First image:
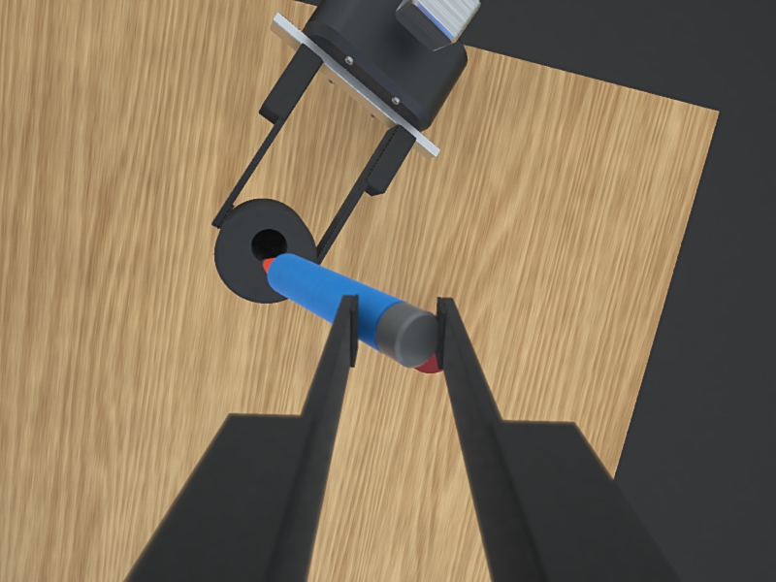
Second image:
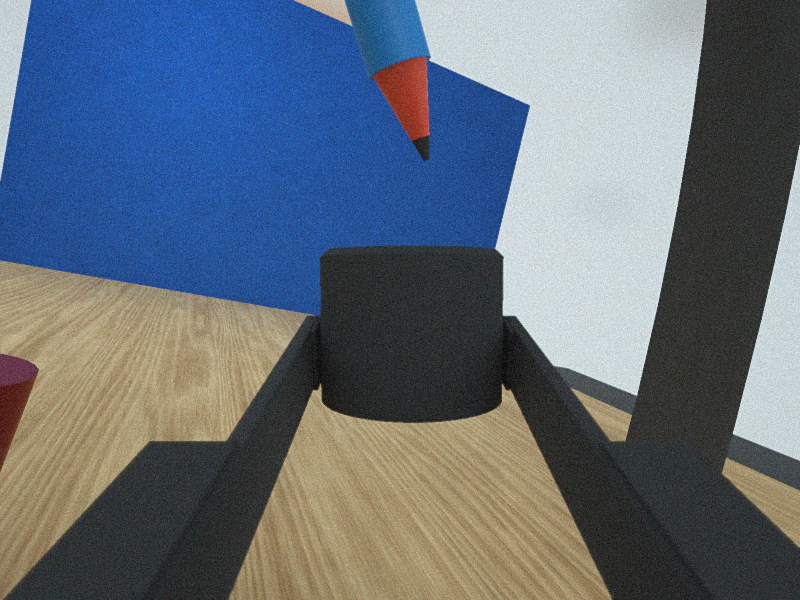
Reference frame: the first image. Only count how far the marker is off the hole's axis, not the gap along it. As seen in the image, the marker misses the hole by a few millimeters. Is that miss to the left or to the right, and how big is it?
To the left, 4.1 mm
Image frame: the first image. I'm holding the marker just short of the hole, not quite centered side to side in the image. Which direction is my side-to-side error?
Leftward.
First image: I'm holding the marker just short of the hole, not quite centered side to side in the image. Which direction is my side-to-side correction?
Rightward.
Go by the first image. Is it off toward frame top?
No
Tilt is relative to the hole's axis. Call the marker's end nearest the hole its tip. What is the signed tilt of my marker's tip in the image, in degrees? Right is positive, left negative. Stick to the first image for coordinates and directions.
-22°
